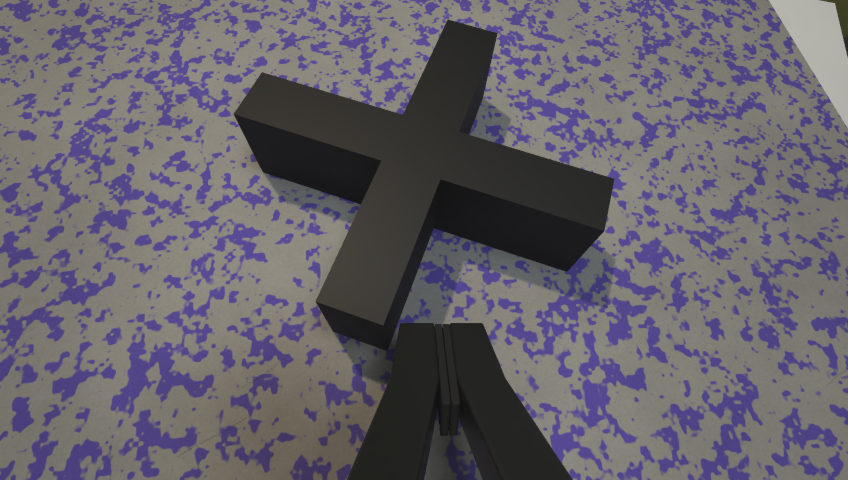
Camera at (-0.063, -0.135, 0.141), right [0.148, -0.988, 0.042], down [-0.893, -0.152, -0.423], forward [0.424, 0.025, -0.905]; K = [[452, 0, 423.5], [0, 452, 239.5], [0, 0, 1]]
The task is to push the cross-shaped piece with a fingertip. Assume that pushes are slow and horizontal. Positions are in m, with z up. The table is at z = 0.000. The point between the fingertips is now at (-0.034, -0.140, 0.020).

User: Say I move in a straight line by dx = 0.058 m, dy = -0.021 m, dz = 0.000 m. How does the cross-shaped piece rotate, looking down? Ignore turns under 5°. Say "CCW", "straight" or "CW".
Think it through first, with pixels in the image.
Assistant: The push goes from (441, 338) to (528, 170).
In the image, it goes mostly up.
The center of mass is at (419, 175). Projected to the push's height, it's at (419, 167).
The push's line passes right of the center of mass.
Pushing up, right of the center of mass, turns it counterclockwise.
Answer: CCW

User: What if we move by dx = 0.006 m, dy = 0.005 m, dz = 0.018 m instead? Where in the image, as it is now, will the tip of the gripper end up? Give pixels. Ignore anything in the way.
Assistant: (430, 295)

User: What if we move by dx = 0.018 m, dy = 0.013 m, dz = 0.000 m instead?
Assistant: (404, 269)

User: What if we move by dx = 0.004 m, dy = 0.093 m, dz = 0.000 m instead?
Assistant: (111, 270)

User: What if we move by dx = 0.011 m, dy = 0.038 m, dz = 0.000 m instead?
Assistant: (313, 279)

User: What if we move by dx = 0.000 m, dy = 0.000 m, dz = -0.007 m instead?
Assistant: (439, 343)

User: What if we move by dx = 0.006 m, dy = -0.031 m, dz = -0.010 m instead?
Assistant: (545, 341)
